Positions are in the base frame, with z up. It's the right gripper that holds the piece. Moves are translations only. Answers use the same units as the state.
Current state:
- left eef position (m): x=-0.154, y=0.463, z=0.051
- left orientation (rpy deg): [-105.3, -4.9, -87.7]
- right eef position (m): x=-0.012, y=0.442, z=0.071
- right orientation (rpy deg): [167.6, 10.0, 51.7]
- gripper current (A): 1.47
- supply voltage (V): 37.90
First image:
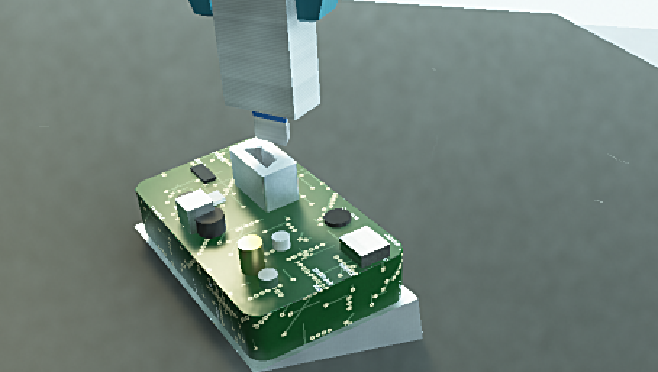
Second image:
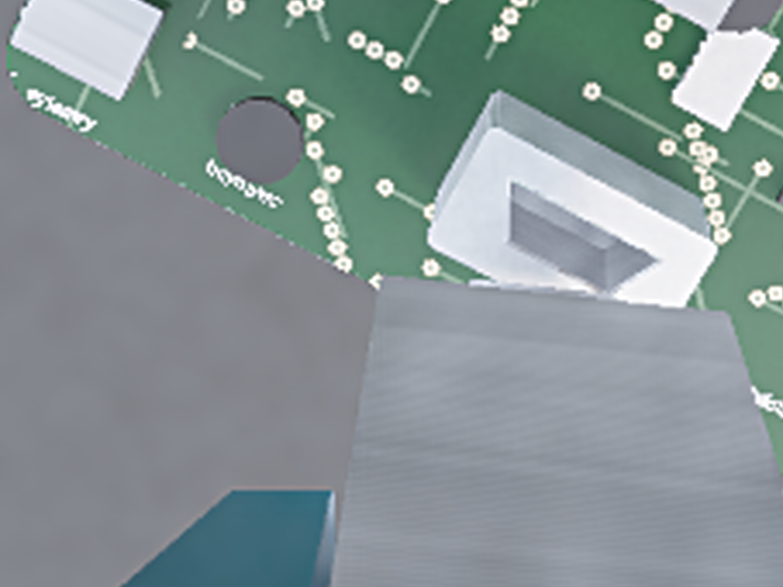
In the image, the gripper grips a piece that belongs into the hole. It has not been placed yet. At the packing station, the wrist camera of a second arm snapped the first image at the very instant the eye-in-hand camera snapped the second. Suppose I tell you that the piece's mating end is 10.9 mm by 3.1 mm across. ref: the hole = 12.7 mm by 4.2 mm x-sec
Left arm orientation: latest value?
[-105.3, -4.9, -87.7]
